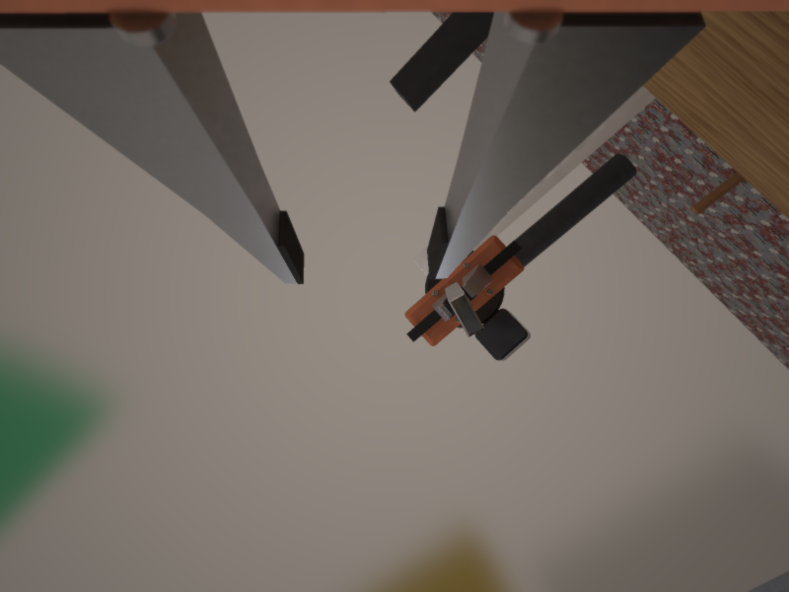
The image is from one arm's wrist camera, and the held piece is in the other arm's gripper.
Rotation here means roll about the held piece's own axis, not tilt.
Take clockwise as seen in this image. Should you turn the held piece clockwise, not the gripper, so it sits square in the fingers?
No
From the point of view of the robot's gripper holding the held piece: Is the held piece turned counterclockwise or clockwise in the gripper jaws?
Counterclockwise
